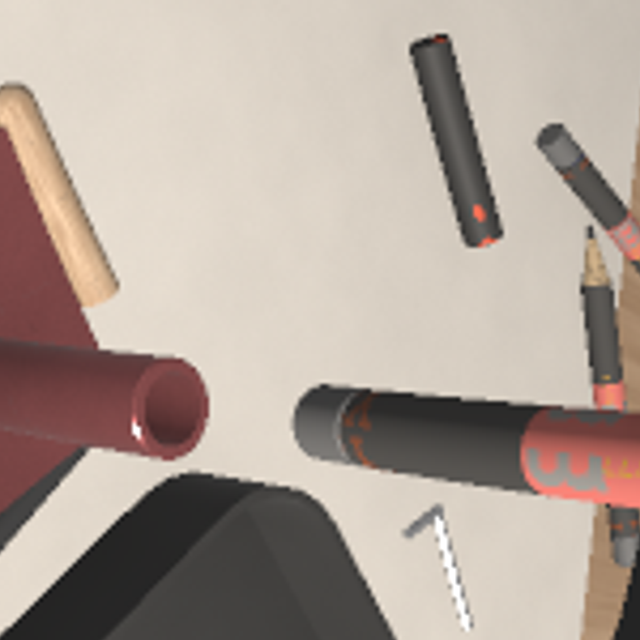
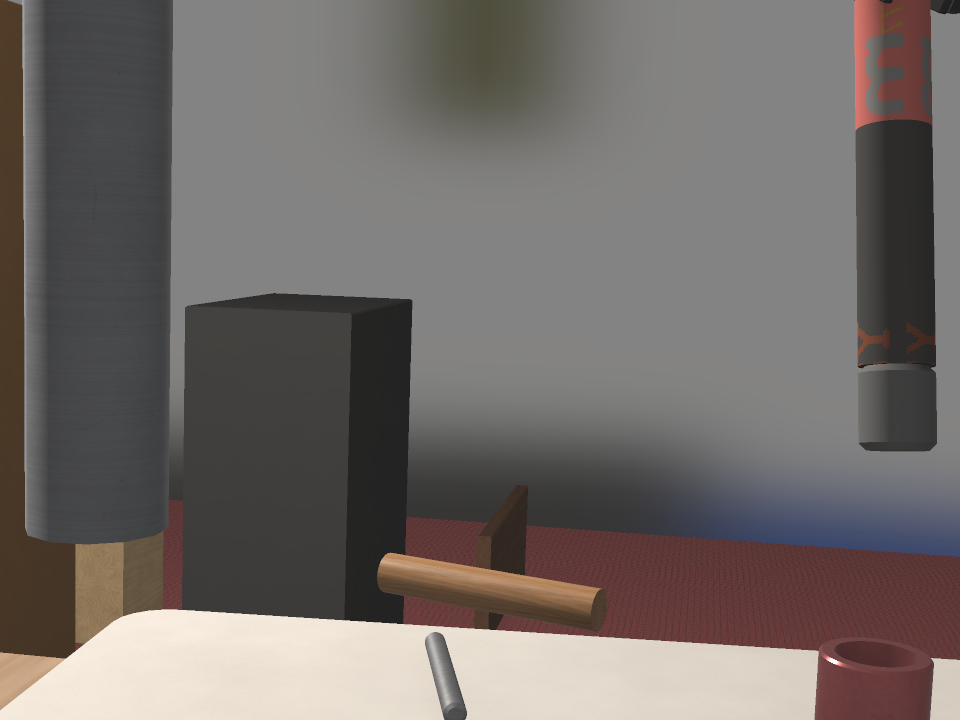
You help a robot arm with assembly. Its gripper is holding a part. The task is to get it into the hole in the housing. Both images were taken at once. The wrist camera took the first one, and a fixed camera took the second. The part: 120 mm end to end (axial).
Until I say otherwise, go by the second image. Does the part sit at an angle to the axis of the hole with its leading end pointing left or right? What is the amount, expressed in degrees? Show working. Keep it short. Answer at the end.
Leading end at [897, 450]
50 mm back along its center line: [893, 106]
If it were straight, that would be at [921, 92]
The difference has a component of 27.9 px left
At about 7.41 px/mm, that's 27.9 / 7.41 = 3.8 mm
Its back end leans asin(3.8 / 50) = 4° that way, so its leading end points right
Answer: Right, 4°
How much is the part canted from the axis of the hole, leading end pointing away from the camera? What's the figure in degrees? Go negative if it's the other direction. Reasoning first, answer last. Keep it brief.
If it were straight, the part would be seen about 81° from end-on
It's seen about 92° from end-on
Its back end leans 92 - 81 = 11° farther from the camera, so its leading end points closer to the camera
Answer: -11
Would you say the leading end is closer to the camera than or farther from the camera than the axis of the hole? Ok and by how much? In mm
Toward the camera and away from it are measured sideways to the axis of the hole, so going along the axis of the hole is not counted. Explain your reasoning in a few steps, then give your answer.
The second image: leading end at [897, 450], hole at [875, 653]
The first image: leading end at [319, 421], hole at [172, 409]
Let g be the gap along the axis, d the offset away from the second image's camera, and s the offset to the right in the second image
s ≈ 1.1 mm
In the second image it looks 28.5 mm out along the axis: 0.96 g + 0.29 d = 28.5
In the first image it looks 20.7 mm out along the axis: 0.66 g - 0.72 d + 0.21 s = 20.7
Solving: g = 30.0 mm, d = -1.0 mm
Answer: Closer, 1.0 mm
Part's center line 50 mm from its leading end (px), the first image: [576, 453]
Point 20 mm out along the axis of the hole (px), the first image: [263, 420]
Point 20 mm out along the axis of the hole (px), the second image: [884, 518]
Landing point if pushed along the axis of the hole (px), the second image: [883, 656]
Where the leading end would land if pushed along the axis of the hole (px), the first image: [178, 404]
